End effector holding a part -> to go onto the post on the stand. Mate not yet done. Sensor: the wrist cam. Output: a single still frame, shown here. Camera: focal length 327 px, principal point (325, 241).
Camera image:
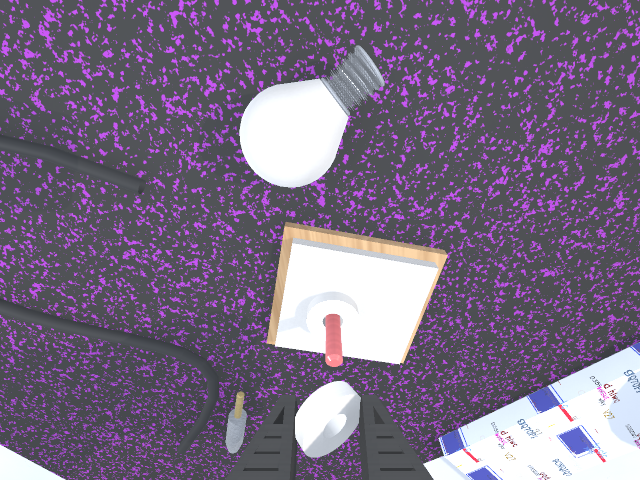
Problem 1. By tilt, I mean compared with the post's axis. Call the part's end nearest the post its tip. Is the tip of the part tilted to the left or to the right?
The tip is tilted to the left.

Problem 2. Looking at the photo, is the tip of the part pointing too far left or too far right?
It's pointing too far left.

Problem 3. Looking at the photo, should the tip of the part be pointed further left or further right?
It should be pointed further right.

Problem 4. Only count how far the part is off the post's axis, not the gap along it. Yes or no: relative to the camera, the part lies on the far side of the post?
Yes

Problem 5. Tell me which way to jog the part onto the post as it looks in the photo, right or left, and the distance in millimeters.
Right, 4 millimeters
